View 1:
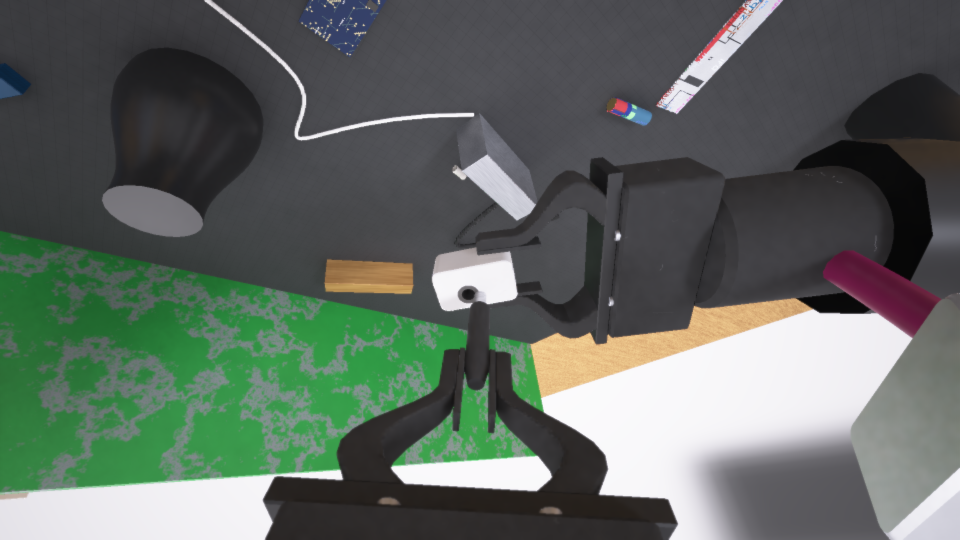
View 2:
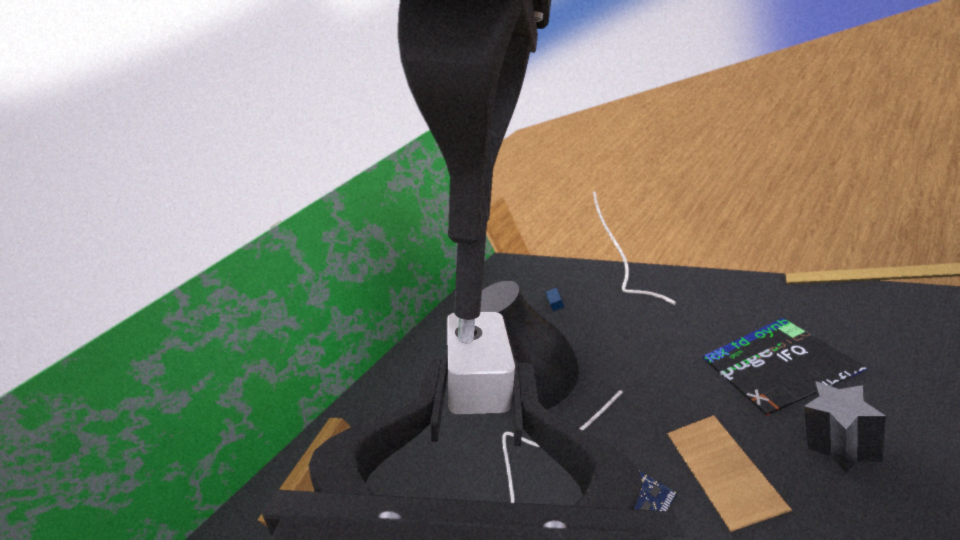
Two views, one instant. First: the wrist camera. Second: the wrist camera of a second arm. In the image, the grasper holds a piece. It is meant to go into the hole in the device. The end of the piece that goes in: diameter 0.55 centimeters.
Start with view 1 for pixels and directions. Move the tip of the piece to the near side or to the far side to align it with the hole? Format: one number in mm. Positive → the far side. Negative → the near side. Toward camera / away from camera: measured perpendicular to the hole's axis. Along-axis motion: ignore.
0
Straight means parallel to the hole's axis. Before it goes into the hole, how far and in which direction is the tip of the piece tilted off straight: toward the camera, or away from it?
2° away from the camera
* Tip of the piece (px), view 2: [465, 340]
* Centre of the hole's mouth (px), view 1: [468, 294]
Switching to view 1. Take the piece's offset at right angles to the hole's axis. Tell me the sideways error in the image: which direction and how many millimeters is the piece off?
Right, 5 mm
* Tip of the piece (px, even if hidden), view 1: [480, 295]
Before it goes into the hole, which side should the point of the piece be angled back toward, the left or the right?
It should be angled back toward the left.
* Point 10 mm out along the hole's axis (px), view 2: [469, 308]
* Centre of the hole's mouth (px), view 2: [468, 332]
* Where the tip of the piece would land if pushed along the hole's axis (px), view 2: [465, 341]
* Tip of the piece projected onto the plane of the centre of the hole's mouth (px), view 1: [480, 294]
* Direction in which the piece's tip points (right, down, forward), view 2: [-0.06, 0.91, 0.41]
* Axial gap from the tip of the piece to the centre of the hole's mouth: 0 mm
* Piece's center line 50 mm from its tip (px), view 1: [476, 378]
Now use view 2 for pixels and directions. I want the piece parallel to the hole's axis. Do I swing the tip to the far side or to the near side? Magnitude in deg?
Far side, 2°
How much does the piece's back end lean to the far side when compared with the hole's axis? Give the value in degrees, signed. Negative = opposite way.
+2
